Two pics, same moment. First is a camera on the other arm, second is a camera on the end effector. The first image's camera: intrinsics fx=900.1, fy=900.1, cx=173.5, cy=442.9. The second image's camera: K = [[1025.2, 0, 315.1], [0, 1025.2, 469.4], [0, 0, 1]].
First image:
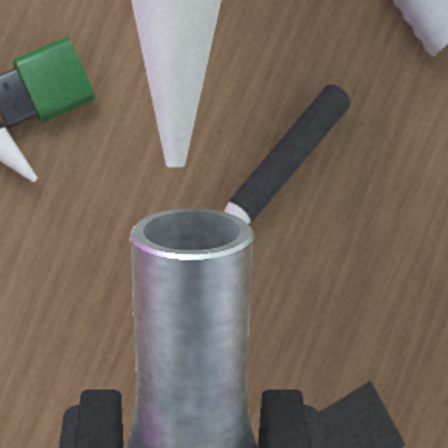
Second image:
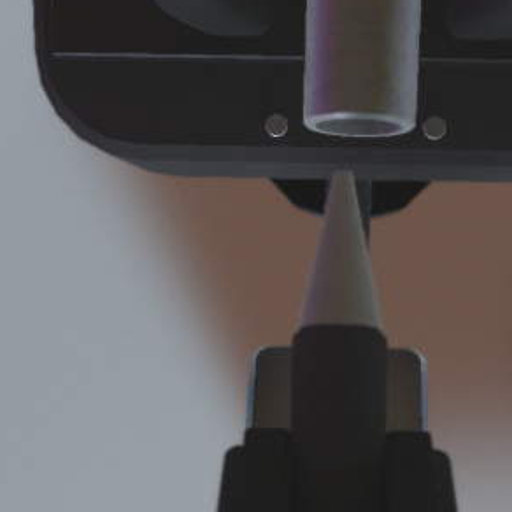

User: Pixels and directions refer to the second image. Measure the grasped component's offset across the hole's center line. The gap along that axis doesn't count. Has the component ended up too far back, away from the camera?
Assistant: No
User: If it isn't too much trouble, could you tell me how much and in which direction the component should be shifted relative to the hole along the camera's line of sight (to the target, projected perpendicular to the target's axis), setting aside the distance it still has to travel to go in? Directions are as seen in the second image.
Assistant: 4.0 mm away from the camera
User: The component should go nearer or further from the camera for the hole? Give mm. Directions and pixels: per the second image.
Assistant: Further, 4.0 mm.
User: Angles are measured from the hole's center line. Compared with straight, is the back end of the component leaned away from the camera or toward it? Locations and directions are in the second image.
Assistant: Toward the camera
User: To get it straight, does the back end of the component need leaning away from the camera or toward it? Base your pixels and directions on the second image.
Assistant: Away from the camera
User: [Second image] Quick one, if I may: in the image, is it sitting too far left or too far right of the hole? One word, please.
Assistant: left
